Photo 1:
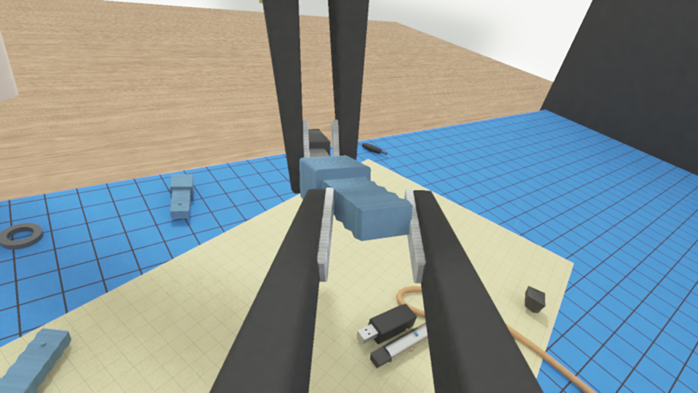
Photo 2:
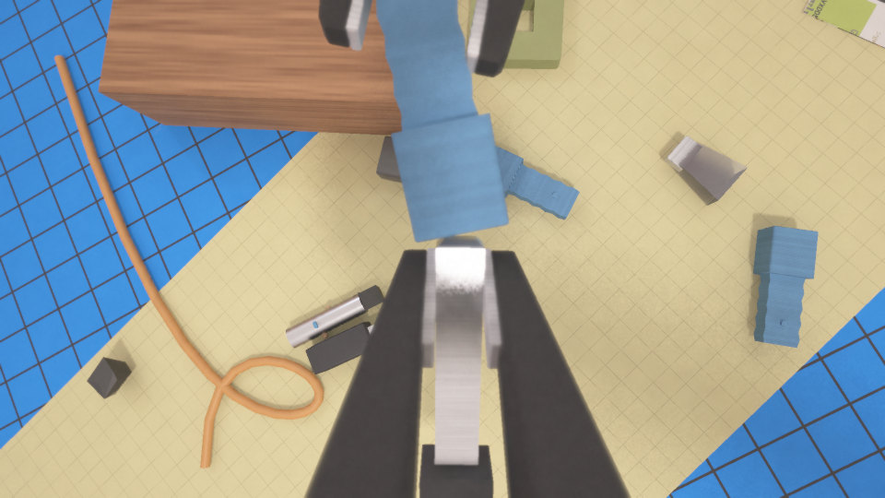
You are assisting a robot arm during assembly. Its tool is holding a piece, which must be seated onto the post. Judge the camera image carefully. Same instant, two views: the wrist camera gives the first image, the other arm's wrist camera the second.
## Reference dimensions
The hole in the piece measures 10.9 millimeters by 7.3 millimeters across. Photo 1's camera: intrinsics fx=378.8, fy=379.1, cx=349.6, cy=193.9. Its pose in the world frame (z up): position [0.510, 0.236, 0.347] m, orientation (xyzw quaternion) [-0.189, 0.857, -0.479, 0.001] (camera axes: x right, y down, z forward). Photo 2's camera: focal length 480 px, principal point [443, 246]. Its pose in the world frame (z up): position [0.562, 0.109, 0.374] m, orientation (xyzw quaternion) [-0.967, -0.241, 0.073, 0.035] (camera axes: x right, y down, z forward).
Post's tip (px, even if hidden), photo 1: [324, 175]
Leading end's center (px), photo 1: [324, 176]
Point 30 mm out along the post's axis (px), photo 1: [333, 195]
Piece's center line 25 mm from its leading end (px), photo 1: [347, 193]
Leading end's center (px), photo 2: [461, 227]
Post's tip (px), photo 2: [460, 237]
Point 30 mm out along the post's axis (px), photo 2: [462, 89]
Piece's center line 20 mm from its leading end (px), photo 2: [442, 132]
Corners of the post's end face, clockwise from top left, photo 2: [444, 235], [475, 235], [476, 239], [444, 239]
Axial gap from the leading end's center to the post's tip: 0.2 cm
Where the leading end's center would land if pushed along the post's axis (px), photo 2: [461, 237]
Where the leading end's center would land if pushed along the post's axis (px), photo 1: [323, 175]
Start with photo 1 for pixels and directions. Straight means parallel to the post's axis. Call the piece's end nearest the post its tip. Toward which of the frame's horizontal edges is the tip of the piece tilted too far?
Toward the top edge
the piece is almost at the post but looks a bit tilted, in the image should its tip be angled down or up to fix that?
its tip should be angled down.
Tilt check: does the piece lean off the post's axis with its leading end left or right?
Left
